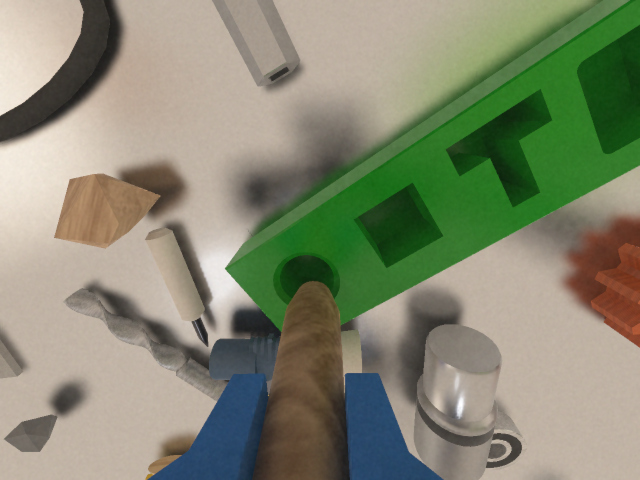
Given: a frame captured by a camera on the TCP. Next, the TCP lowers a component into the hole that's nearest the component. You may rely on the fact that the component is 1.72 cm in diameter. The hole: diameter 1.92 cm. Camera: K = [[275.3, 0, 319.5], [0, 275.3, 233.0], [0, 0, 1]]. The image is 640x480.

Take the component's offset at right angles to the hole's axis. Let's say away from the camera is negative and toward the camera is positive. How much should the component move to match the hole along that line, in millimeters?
+4.3 mm
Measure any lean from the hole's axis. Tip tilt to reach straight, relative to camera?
4° away from the camera.
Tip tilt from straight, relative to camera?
4° toward the camera.
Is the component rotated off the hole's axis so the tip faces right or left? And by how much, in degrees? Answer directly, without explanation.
Left, 1°
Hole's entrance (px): (306, 282)
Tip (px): (314, 295)
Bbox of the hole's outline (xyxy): [278, 257, 334, 306]
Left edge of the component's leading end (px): (297, 293)
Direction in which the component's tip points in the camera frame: [0.02, -0.42, 0.91]
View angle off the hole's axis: 31°
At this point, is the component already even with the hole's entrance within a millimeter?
Yes
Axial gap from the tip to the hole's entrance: 0.6 mm
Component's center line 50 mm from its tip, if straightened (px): (300, 452)
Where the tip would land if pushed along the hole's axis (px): (314, 294)
